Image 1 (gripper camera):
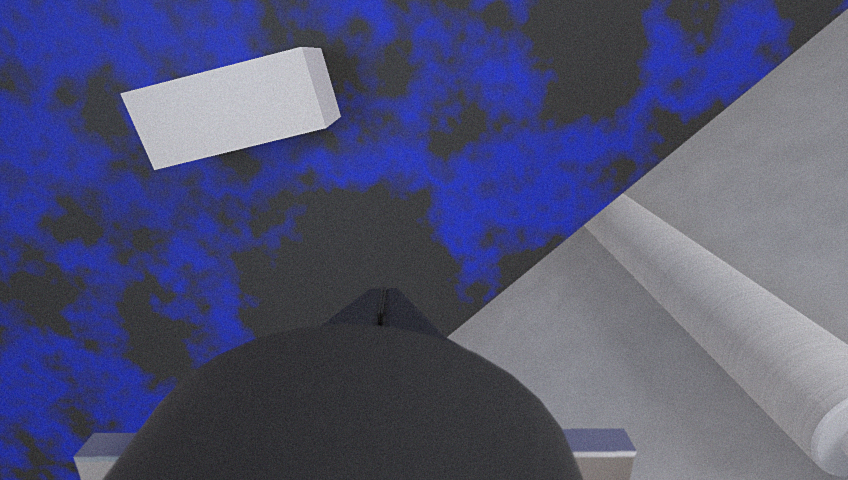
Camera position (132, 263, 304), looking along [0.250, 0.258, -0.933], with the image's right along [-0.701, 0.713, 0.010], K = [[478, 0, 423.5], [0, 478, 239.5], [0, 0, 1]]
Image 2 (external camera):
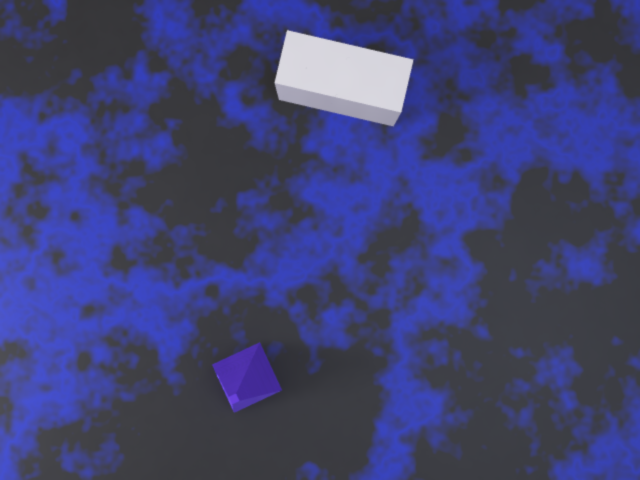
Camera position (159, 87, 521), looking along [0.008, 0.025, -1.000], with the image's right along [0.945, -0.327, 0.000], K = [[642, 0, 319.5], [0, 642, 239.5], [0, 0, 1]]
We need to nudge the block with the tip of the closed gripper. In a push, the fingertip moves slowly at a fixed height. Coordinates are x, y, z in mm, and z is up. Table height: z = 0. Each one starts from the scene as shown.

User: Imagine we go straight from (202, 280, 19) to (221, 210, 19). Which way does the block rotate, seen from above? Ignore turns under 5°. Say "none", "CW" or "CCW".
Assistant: CCW

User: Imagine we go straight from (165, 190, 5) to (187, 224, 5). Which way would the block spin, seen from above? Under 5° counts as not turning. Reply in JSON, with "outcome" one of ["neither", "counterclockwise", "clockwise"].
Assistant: {"outcome": "clockwise"}

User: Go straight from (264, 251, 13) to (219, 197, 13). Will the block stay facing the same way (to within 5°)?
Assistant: No.

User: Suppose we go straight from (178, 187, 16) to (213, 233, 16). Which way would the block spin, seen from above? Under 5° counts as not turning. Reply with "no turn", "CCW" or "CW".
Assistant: CW

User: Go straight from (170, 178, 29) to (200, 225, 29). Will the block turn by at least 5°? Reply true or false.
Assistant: true

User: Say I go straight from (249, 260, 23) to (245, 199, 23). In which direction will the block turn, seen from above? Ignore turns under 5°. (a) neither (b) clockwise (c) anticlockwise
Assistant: b

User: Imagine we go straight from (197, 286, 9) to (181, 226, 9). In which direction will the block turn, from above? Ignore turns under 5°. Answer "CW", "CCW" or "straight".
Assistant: CCW
